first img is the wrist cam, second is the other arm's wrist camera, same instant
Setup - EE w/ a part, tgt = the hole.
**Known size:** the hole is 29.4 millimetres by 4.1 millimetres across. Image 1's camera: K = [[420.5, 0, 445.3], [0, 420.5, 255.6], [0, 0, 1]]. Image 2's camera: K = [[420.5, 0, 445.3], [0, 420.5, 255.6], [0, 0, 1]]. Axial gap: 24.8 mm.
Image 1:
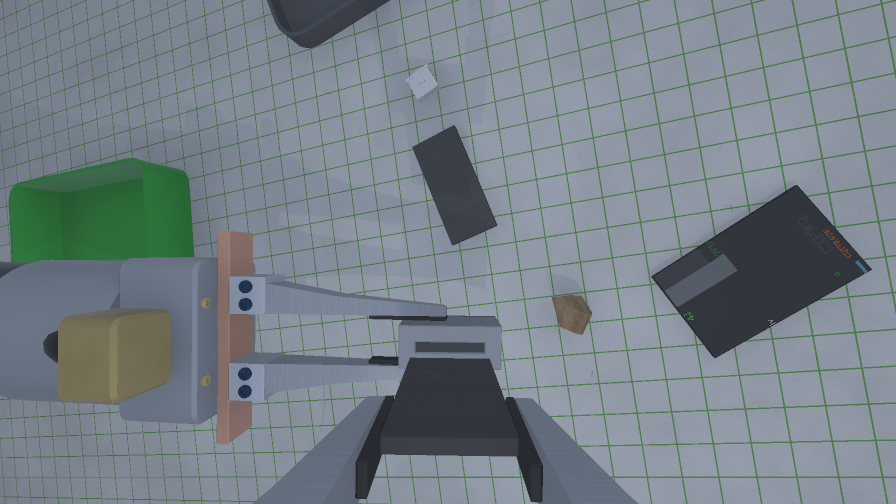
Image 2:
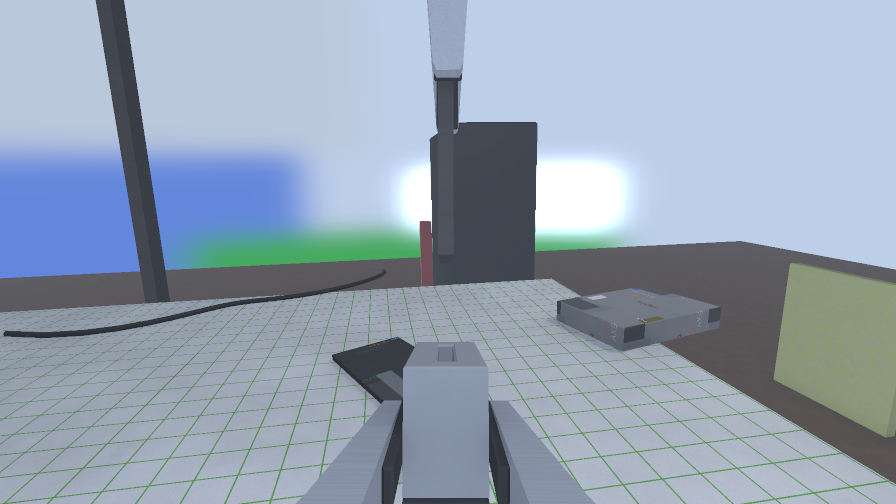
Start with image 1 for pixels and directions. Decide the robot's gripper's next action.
It's lined up and straight, so guide it straight in.
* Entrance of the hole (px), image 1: [449, 347]
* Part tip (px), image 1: [449, 363]
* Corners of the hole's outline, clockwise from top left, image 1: [415, 342], [484, 343], [484, 353], [415, 352]
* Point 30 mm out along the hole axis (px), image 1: [449, 367]
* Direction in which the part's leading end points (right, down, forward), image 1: [0.01, -0.01, 1.00]
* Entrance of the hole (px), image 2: [445, 351]
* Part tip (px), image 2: [445, 259]
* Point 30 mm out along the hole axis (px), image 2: [445, 240]
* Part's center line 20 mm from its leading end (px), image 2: [445, 187]
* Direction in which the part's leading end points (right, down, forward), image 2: [0.00, 1.00, -0.08]
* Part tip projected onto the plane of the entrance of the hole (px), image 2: [445, 351]
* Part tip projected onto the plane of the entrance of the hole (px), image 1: [449, 347]
